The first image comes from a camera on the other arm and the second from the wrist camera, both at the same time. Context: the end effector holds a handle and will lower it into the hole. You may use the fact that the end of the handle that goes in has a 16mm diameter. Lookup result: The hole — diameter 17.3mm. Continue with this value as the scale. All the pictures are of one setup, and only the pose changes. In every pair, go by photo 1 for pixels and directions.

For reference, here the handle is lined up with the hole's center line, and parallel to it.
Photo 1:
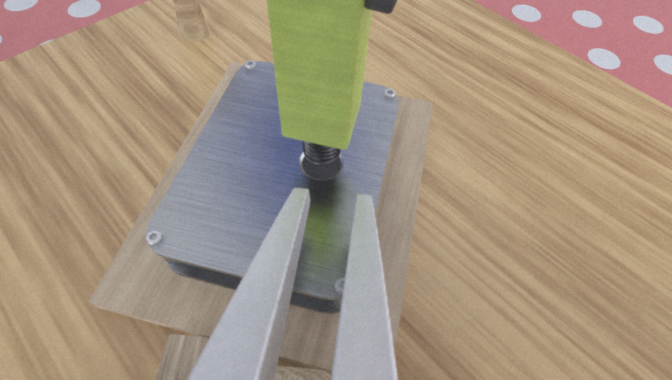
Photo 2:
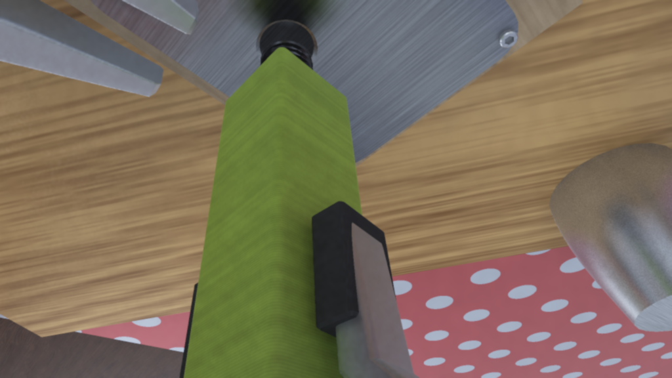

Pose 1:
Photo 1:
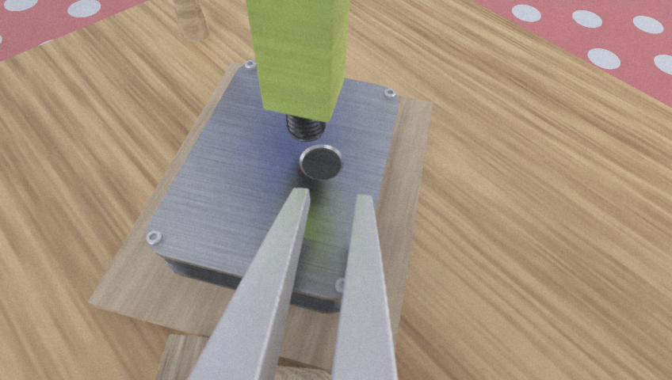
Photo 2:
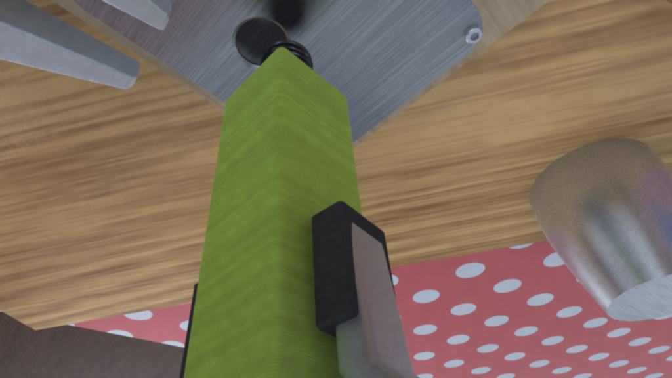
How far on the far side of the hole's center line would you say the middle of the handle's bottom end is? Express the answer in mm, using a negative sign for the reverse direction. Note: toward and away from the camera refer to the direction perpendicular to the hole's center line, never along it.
6
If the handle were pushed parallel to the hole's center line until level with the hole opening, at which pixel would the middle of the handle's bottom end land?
(307, 150)
